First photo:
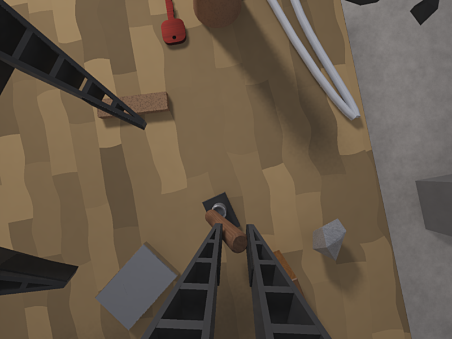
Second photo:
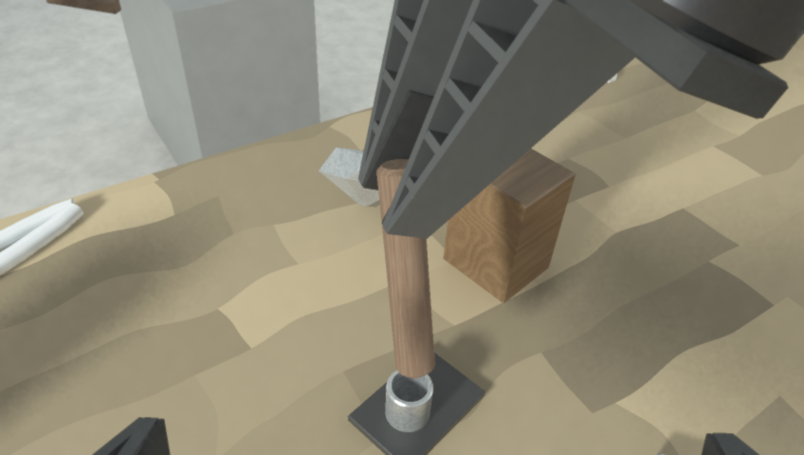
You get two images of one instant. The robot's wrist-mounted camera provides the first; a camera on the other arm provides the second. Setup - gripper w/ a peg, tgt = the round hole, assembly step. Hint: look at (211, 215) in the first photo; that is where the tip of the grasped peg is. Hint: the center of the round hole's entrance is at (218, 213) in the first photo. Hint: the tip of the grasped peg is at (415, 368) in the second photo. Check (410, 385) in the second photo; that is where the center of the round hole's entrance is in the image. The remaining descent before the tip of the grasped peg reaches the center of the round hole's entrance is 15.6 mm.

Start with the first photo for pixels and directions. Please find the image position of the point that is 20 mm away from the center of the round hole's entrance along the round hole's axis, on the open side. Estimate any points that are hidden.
(216, 218)
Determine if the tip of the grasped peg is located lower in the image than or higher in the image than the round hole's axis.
higher
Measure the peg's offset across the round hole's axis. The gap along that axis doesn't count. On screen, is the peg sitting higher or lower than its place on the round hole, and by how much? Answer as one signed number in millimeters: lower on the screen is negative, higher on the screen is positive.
+1.3 mm
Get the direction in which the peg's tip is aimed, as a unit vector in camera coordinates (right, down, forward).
[-0.33, 0.00, 0.94]
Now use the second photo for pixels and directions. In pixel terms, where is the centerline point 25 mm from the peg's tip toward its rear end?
(408, 286)
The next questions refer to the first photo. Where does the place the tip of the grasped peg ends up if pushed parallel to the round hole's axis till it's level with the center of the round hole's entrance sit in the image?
(212, 211)
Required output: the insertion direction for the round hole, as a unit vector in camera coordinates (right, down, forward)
[0.02, 0.02, 1.00]
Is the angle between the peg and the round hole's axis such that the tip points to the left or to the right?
left
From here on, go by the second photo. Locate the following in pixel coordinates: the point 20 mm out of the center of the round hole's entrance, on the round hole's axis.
(413, 343)
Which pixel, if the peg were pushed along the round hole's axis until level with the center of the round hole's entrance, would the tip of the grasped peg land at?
(412, 401)
